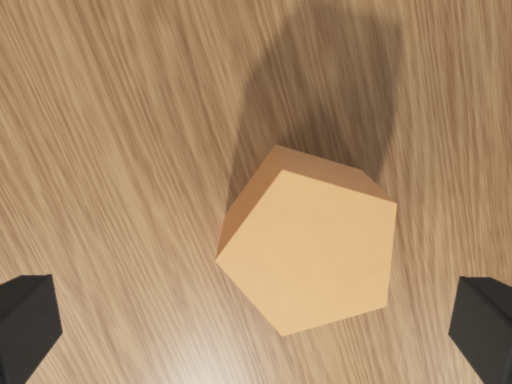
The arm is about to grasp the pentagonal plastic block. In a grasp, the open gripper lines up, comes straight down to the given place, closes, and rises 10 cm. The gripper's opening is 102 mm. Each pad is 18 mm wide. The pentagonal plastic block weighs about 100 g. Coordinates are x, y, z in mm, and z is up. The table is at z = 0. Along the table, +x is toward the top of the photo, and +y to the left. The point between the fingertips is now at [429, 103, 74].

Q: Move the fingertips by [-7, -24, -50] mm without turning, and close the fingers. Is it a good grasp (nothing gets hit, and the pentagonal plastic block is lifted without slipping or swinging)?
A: Yes.
